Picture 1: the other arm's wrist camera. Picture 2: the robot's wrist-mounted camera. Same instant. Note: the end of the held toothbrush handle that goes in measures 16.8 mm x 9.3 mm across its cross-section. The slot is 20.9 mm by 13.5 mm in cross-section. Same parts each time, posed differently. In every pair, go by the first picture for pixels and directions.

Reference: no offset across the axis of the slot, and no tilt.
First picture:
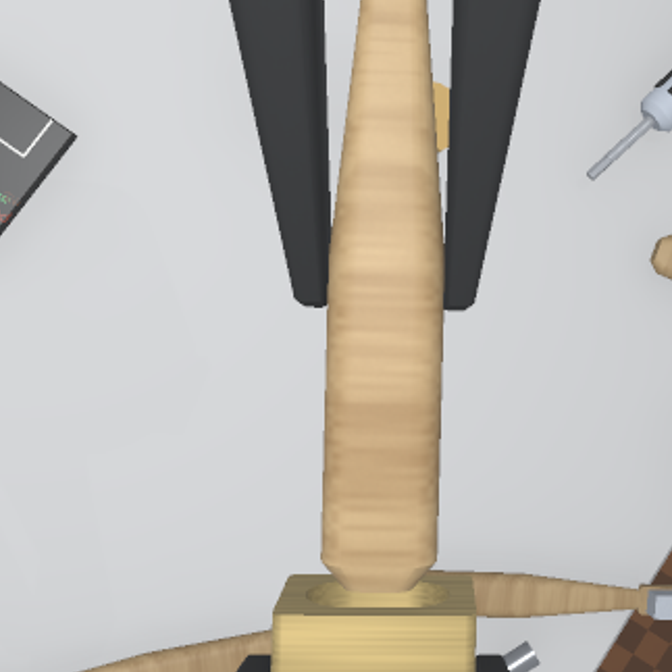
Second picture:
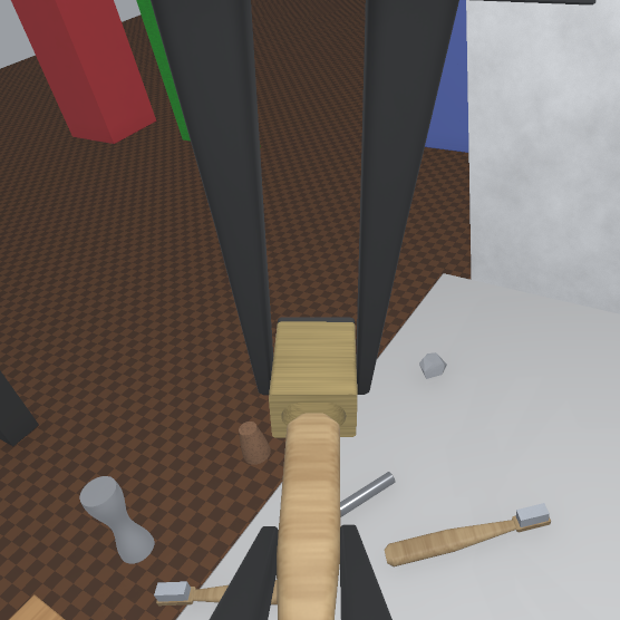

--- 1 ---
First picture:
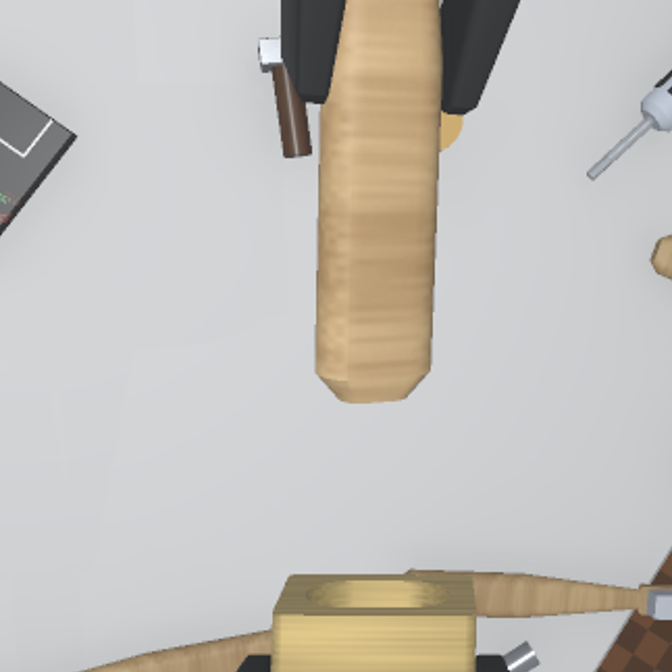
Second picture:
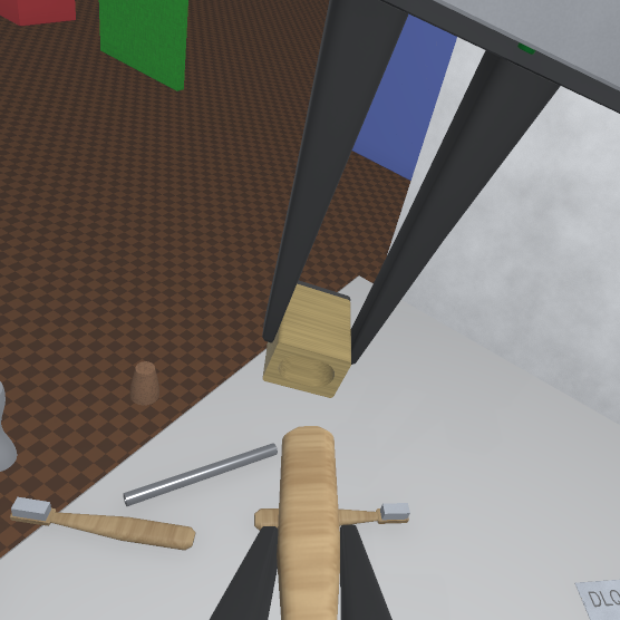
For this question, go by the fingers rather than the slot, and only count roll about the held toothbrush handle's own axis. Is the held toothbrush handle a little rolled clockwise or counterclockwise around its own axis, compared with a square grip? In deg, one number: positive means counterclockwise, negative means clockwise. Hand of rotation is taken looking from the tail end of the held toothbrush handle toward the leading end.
0
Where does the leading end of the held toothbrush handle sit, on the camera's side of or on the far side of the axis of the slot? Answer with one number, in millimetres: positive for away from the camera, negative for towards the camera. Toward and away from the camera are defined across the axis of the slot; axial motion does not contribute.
-1
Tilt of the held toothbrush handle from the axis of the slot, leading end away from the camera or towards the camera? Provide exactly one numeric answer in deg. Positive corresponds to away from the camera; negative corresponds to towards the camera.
10
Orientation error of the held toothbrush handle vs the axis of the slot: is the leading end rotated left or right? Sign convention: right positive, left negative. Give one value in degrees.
0
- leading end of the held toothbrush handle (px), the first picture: (372, 396)
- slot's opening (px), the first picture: (378, 593)
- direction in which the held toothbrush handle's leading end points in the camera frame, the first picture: [-0.05, 0.98, 0.19]
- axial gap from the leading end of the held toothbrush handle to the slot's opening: 29 mm

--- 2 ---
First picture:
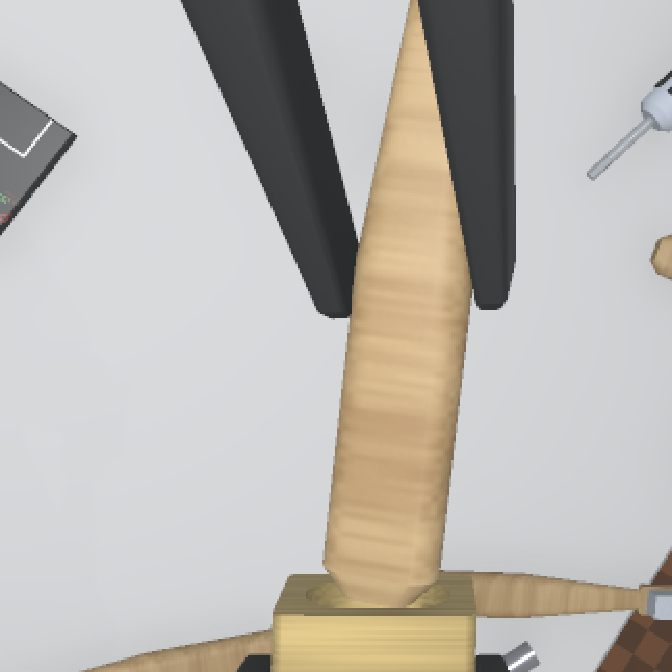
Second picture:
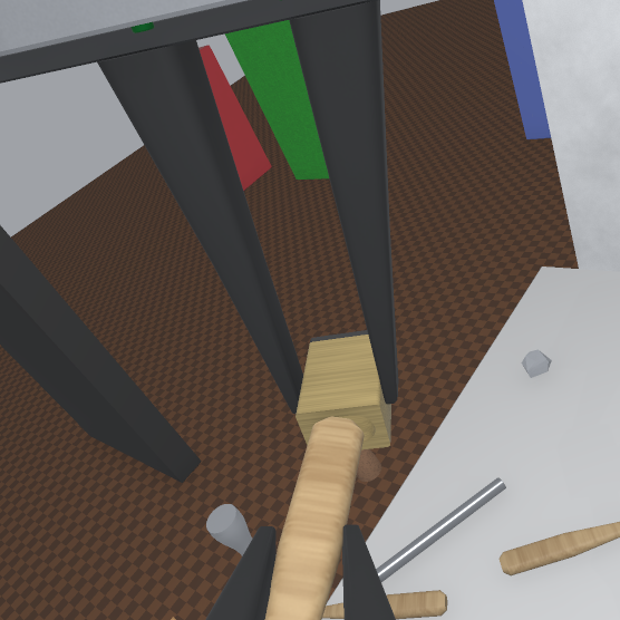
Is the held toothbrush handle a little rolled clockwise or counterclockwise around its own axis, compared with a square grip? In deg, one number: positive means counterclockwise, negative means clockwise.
0
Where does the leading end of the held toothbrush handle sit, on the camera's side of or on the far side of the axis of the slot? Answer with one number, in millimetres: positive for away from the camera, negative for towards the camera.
-4
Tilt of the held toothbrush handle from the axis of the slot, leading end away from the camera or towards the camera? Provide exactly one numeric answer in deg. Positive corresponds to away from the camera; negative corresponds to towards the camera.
3
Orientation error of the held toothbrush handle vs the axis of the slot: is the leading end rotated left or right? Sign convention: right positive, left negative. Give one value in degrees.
-5
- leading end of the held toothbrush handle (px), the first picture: (377, 597)
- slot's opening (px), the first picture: (378, 593)
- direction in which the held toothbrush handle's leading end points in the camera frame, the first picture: [-0.12, 0.99, 0.05]
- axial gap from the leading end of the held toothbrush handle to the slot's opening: 1 mm

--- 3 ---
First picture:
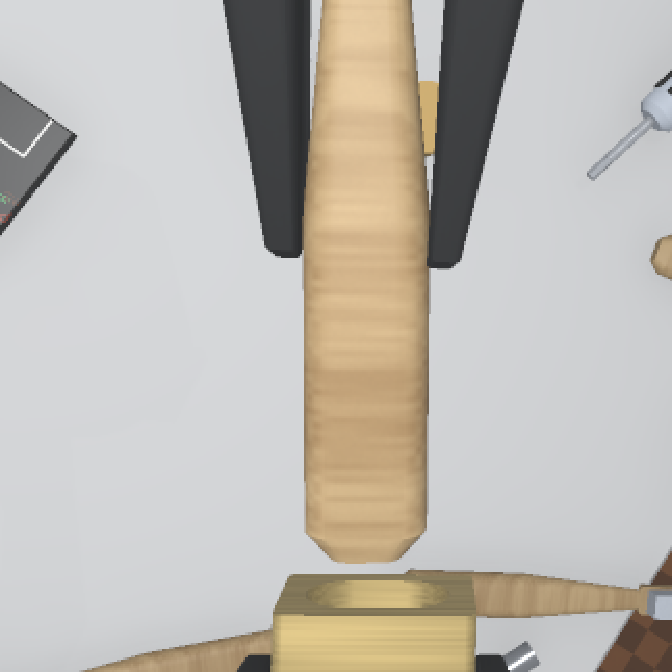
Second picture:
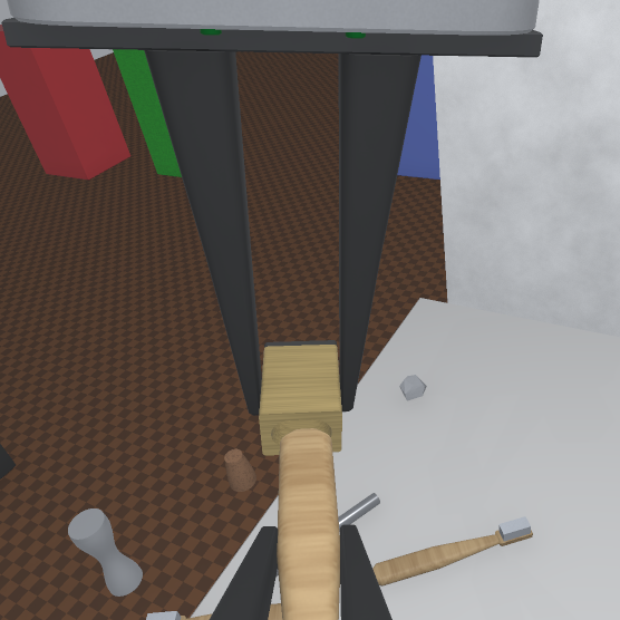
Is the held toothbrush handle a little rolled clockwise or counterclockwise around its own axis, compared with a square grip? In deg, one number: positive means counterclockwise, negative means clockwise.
0
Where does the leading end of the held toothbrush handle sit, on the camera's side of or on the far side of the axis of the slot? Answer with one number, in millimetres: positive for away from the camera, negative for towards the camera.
-7
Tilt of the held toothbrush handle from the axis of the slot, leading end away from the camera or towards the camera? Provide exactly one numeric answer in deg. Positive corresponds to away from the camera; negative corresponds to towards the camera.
7
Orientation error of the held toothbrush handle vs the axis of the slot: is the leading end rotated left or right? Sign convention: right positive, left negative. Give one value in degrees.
1
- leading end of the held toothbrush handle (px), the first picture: (365, 555)
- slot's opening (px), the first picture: (378, 593)
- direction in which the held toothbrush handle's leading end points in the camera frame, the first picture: [-0.02, 0.99, 0.14]
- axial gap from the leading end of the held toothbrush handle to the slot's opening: 7 mm

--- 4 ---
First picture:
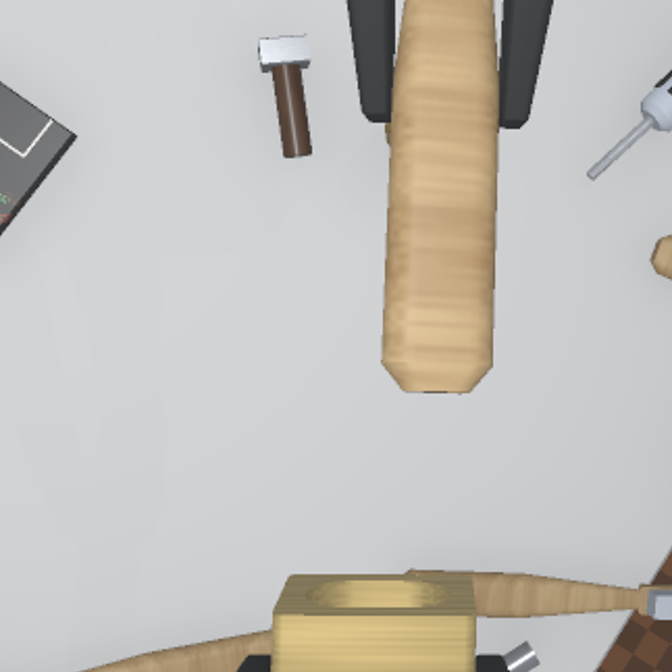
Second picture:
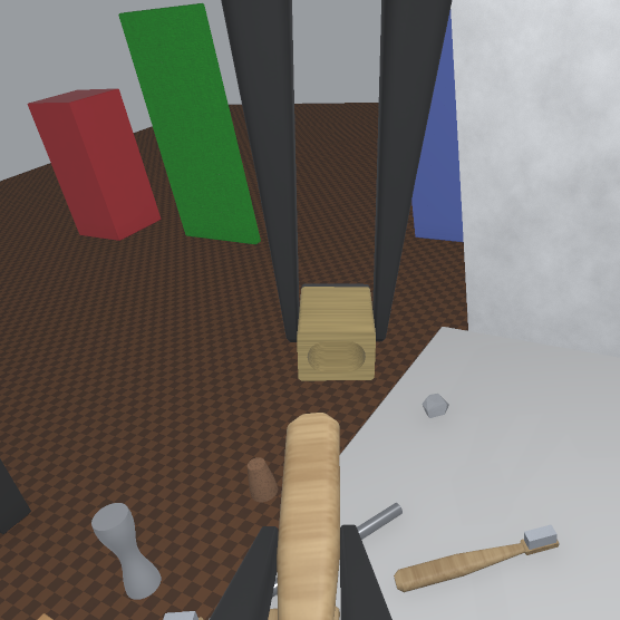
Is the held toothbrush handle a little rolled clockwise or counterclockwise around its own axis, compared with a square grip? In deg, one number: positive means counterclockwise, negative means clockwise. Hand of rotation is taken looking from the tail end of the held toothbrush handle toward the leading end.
8
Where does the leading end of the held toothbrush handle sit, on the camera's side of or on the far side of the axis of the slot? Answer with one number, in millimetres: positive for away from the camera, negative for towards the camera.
5
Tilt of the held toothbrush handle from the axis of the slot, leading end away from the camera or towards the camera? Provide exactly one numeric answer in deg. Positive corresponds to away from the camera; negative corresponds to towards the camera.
-9
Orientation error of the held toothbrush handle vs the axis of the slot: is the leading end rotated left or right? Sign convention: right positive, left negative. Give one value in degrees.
-1
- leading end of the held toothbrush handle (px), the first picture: (436, 392)
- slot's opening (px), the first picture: (378, 593)
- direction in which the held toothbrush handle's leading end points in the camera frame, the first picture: [-0.02, 0.99, -0.15]
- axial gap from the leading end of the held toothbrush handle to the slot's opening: 29 mm

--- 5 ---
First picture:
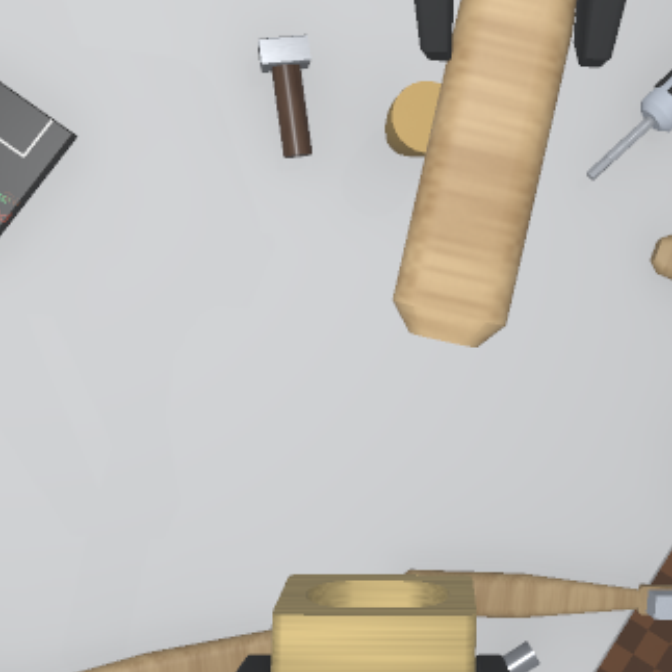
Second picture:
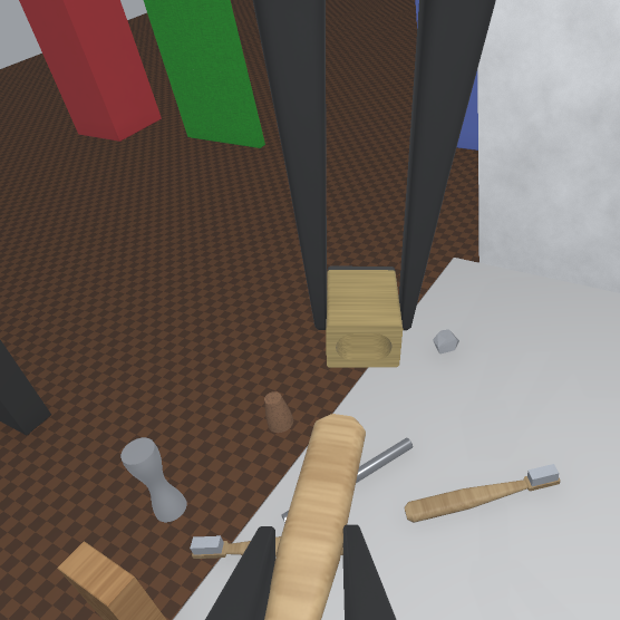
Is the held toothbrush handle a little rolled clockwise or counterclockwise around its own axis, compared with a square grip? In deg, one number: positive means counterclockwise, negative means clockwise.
0
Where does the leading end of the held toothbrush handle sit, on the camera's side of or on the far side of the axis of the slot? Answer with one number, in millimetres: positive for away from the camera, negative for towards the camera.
-1
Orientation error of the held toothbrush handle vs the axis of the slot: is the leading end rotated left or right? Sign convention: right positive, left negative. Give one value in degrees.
-11
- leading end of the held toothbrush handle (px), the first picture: (443, 339)
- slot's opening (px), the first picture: (378, 593)
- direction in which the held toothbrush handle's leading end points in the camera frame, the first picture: [-0.22, 0.98, 0.00]
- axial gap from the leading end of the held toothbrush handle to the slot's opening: 37 mm
